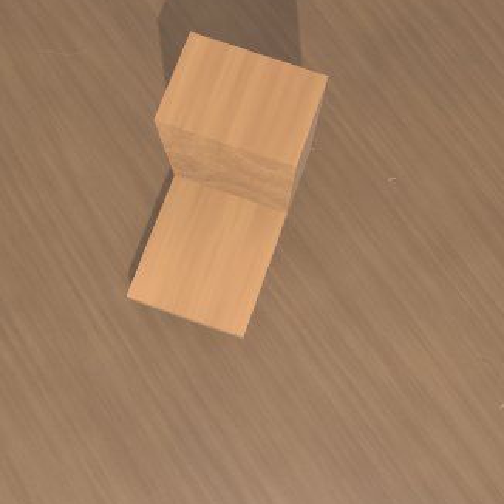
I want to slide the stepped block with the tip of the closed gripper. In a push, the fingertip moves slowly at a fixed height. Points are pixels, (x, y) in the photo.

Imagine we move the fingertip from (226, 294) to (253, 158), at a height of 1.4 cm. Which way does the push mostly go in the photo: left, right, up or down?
up

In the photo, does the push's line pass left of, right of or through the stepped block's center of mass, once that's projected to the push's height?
Right of it

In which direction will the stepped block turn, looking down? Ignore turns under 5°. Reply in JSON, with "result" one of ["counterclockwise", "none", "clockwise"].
{"result": "counterclockwise"}
